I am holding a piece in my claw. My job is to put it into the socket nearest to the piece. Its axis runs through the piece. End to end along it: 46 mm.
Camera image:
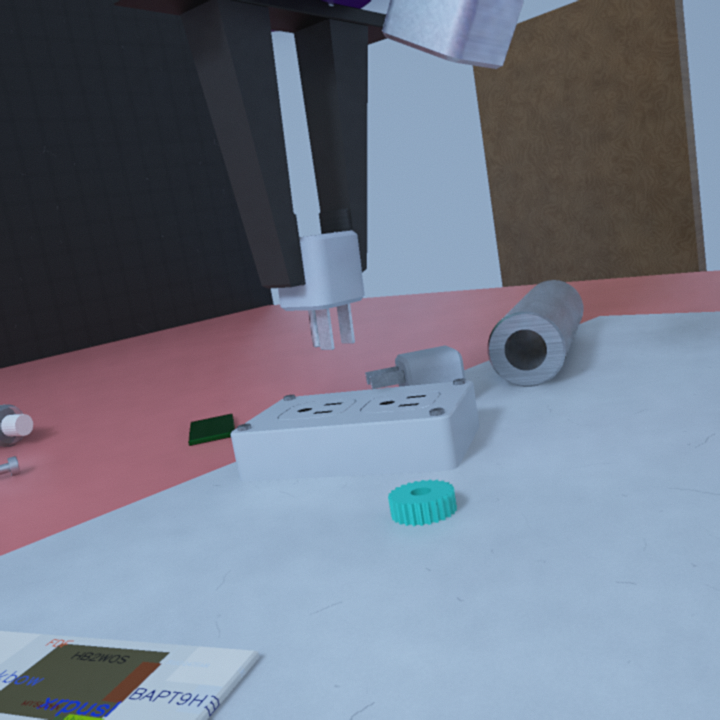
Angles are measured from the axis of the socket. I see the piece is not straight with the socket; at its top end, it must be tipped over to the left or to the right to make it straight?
It must be tipped to the left.

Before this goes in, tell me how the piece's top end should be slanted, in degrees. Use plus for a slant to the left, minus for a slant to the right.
+2.2°

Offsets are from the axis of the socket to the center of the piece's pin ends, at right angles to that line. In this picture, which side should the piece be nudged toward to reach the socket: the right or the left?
It should be nudged toward the left.

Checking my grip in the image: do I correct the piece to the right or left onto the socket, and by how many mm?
Left, 9 mm

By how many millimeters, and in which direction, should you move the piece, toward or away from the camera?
8 mm away from the camera

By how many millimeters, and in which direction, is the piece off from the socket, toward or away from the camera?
8 mm toward the camera
